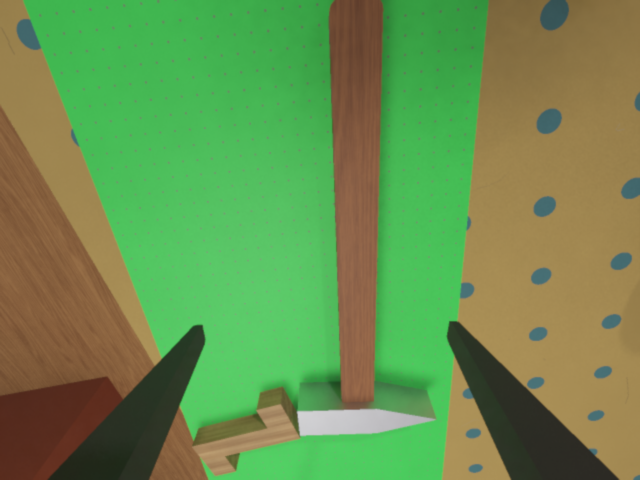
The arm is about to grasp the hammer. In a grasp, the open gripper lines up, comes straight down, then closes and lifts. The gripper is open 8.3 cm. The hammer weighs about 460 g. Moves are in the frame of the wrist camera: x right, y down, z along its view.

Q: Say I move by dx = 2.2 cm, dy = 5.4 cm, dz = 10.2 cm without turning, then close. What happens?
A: The fingers miss it, and close on air.
